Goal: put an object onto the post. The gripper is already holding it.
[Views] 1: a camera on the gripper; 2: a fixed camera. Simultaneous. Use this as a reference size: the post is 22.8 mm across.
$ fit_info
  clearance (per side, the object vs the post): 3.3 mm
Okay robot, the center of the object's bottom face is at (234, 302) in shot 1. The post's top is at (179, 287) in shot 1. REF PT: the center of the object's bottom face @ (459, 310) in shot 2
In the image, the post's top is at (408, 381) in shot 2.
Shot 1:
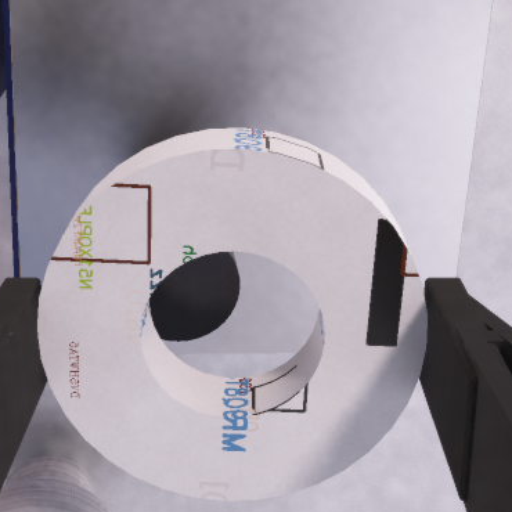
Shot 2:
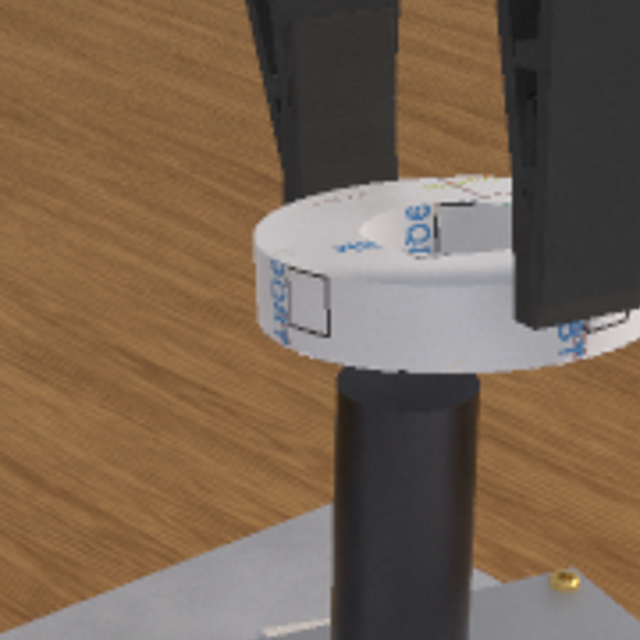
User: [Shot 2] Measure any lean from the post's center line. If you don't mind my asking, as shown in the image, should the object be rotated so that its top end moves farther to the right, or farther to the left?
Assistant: Its top end should move 3.2° farther to the right.
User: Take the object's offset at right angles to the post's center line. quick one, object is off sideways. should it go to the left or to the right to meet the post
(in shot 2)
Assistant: to the left
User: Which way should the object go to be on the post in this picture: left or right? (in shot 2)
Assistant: left
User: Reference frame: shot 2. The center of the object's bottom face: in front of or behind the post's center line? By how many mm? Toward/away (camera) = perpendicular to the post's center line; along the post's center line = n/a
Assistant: In front, 5.8 mm
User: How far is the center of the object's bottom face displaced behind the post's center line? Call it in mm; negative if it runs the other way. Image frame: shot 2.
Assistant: -5.8
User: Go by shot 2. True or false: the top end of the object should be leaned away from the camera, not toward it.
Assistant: False
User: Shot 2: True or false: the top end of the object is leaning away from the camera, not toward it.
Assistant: True
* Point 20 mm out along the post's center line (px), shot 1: (184, 335)
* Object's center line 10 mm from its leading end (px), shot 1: (233, 328)
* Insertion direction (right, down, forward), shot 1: [-0.11, -0.34, 0.93]
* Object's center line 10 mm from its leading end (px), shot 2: (457, 247)
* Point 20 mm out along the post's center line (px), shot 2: (411, 263)
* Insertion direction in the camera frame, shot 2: [-0.01, 0.92, 0.40]
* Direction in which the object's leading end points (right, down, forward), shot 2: [0.04, 0.95, 0.31]
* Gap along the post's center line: 15.0 mm
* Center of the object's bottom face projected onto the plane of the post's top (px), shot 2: (455, 399)
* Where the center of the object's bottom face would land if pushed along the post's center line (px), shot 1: (227, 269)
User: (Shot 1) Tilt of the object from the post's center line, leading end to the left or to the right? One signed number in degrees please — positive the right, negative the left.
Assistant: 6.3
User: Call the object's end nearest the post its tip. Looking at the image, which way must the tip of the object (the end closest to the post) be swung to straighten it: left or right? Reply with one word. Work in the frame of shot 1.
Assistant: left
